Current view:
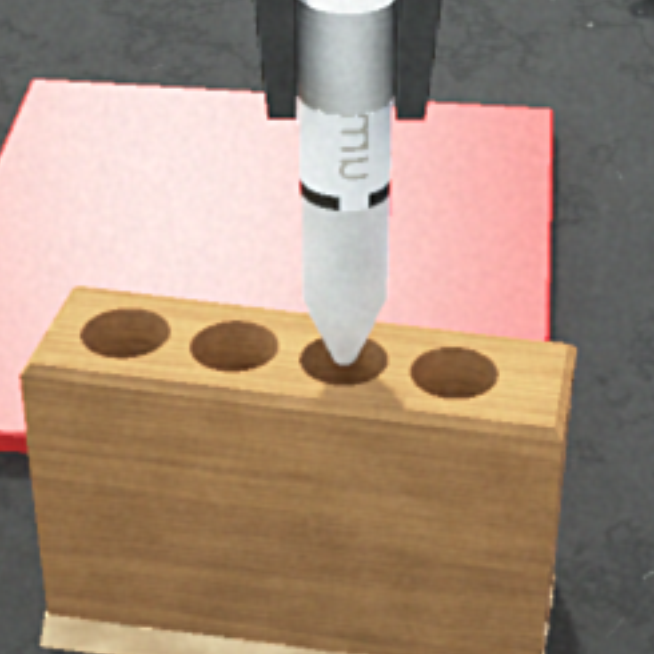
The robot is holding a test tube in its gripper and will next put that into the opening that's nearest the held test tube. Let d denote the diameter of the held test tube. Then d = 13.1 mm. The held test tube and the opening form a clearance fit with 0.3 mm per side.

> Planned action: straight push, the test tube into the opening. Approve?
Yes. It's lined up and straight, so push it straight in.
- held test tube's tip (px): x=344, y=358
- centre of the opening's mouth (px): x=344, y=359
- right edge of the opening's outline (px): x=388, y=359
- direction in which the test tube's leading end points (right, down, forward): [-0.07, 0.83, 0.55]
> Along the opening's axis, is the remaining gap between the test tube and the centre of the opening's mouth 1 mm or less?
yes
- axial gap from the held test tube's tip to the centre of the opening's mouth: 0.2 mm
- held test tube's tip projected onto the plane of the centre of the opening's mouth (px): x=344, y=359
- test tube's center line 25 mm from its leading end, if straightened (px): x=346, y=219
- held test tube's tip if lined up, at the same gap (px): x=344, y=358
